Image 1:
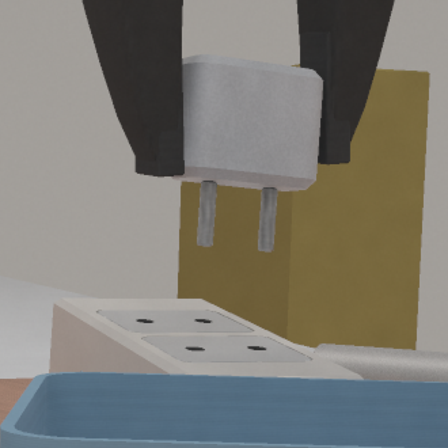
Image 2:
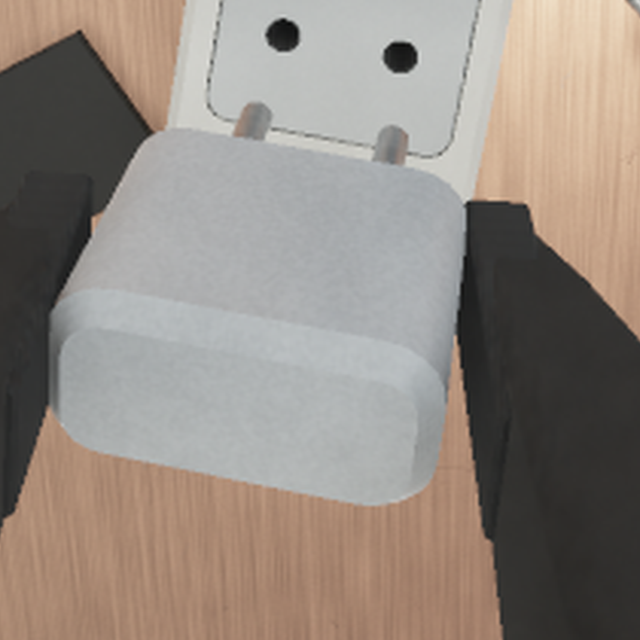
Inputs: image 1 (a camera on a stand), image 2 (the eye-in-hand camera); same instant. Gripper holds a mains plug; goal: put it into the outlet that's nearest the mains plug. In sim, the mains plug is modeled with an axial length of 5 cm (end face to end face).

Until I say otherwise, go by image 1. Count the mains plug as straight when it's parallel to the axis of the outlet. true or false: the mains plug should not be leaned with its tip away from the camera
false
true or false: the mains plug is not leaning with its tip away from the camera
true
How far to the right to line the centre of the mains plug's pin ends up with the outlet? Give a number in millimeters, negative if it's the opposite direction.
0
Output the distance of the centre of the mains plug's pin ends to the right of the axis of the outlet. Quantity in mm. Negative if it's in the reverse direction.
0
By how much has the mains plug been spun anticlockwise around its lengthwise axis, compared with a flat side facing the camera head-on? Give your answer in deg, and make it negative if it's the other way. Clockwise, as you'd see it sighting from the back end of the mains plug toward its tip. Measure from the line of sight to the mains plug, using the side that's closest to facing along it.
29
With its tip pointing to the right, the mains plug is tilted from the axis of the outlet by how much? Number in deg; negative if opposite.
1
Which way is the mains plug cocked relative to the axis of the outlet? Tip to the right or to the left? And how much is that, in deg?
1 deg right
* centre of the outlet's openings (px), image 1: x=226, y=348
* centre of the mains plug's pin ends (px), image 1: x=235, y=248
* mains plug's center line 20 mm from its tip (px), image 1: x=240, y=175
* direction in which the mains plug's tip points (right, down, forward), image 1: [-0.07, 1.00, 0.06]
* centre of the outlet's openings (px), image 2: x=341, y=46
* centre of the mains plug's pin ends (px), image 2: x=325, y=125
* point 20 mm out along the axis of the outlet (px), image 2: x=330, y=99
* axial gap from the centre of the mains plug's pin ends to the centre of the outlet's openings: 28 mm
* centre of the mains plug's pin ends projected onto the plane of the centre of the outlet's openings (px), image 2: x=342, y=47
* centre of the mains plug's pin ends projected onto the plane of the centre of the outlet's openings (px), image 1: x=225, y=348
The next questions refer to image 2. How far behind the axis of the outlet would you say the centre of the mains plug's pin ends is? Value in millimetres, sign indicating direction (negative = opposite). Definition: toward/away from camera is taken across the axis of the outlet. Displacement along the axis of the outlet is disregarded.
0
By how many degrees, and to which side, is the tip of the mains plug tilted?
3° to the right
